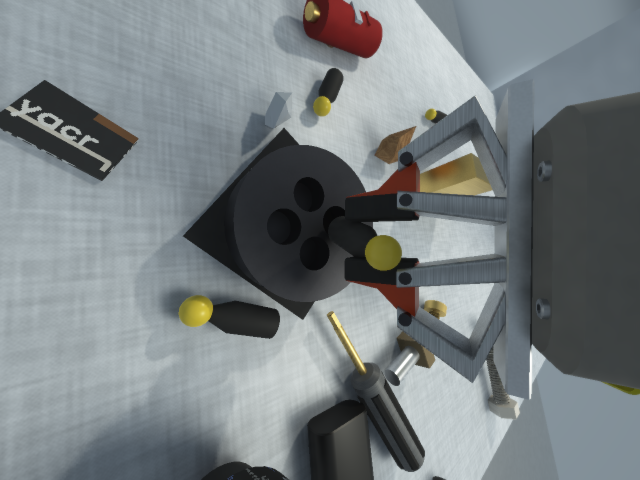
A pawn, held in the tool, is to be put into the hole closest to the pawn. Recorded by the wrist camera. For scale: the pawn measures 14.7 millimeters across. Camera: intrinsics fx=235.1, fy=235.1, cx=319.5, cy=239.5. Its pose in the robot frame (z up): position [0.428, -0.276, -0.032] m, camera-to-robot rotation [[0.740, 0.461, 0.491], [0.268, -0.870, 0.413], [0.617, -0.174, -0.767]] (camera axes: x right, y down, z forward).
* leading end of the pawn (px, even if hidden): [340, 230]
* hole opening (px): [336, 222]
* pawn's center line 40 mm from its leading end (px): [387, 255]
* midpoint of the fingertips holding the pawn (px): [351, 239]
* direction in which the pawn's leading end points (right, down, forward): [-0.34, -0.26, 0.90]
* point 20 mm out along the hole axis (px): [362, 219]
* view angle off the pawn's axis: 28°
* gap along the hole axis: 2.2 mm
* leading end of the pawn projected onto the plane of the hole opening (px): [338, 230]
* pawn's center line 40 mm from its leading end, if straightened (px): [404, 226]
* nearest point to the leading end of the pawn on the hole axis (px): [339, 221]
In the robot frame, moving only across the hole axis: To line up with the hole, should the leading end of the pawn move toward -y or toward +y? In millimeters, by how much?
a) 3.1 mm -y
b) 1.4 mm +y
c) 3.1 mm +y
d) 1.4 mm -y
c
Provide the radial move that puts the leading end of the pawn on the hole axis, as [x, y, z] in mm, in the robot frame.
[-3.0, 3.1, 0.6]
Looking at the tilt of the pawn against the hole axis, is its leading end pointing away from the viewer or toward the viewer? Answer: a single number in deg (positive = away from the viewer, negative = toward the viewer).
11
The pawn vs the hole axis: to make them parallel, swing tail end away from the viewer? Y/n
yes
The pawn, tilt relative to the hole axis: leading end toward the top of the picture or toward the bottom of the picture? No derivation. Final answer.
up
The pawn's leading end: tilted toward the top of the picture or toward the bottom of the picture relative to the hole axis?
up
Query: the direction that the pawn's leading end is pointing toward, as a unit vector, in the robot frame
[0.07, 0.51, -0.86]
